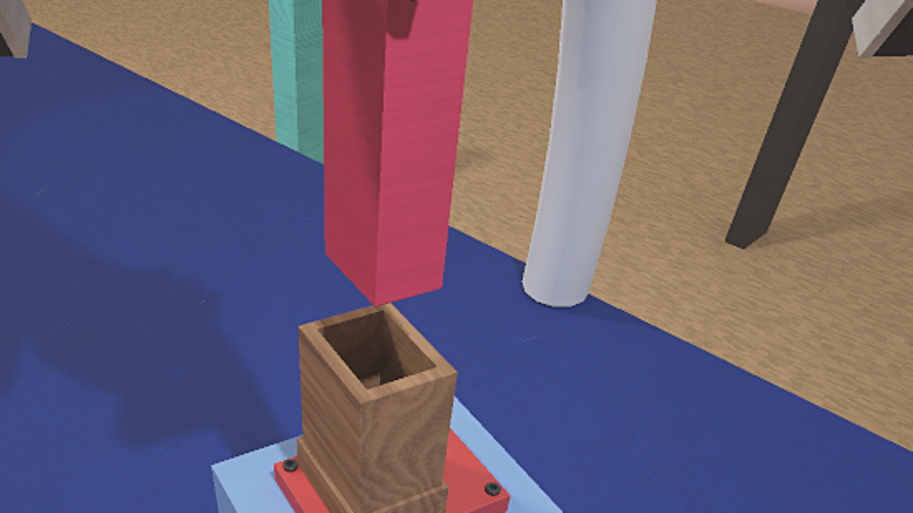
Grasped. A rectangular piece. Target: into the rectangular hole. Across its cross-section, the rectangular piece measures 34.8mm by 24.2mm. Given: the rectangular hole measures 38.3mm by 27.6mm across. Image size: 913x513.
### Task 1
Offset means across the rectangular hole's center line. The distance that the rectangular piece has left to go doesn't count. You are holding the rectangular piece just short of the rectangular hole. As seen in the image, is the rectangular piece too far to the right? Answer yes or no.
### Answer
Yes
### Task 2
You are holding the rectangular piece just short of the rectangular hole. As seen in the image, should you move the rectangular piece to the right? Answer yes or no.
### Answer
No
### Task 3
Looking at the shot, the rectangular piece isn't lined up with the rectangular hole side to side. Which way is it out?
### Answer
Right
